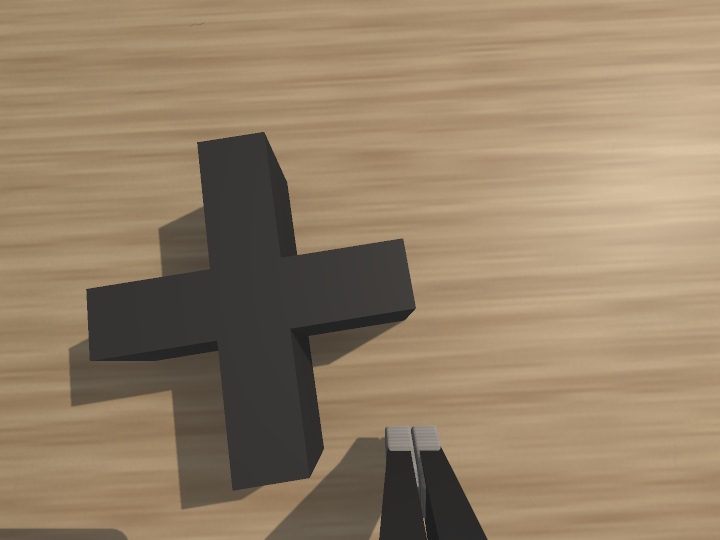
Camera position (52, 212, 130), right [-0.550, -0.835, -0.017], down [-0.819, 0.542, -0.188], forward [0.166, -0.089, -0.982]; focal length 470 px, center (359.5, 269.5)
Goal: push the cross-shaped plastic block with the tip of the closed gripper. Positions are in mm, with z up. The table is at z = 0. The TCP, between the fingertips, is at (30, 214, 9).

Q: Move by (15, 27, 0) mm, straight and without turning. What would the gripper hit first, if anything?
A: The cross-shaped plastic block

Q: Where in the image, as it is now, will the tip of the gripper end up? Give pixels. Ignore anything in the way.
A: (284, 450)

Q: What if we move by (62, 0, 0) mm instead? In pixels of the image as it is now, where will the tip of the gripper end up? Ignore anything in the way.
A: (277, 233)

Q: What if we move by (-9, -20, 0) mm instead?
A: (499, 423)
